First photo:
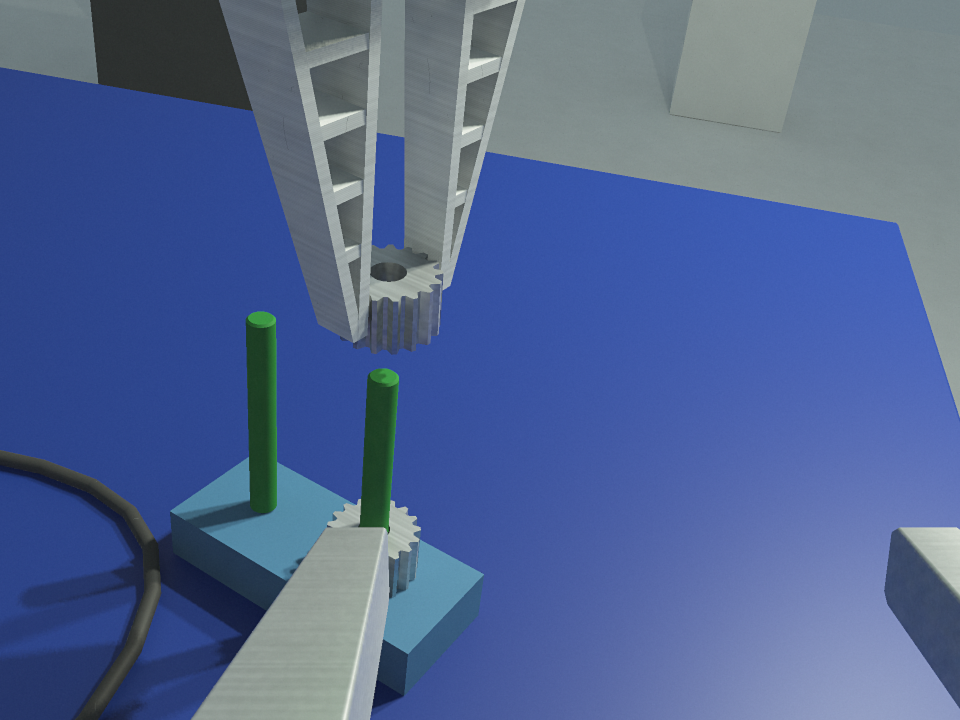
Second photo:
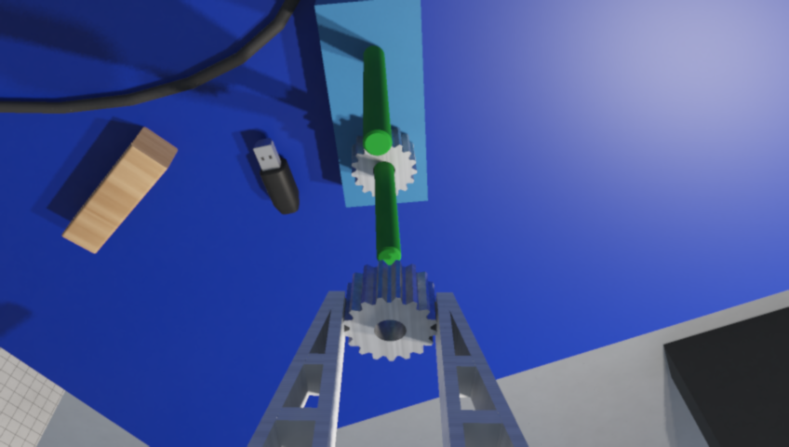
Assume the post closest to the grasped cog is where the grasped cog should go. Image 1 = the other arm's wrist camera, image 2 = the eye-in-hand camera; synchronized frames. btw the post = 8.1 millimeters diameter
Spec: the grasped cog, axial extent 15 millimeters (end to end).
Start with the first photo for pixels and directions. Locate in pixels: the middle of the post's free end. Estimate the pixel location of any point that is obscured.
[383, 375]
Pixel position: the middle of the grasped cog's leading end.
[386, 323]
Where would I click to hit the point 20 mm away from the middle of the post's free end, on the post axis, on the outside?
[387, 308]
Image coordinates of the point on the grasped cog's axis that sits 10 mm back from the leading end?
[387, 289]
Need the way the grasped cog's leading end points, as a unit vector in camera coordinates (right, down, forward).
[-0.07, 0.81, 0.58]
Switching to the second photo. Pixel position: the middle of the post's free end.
[388, 257]
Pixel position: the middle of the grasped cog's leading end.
[390, 292]
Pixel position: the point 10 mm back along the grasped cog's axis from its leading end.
[390, 317]
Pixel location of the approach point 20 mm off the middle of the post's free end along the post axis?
[391, 303]
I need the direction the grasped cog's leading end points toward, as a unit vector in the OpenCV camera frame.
[0.01, -0.62, 0.79]
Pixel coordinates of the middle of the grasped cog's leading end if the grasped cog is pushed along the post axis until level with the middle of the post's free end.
[388, 257]
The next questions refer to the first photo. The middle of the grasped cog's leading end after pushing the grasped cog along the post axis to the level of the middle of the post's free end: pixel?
[383, 375]
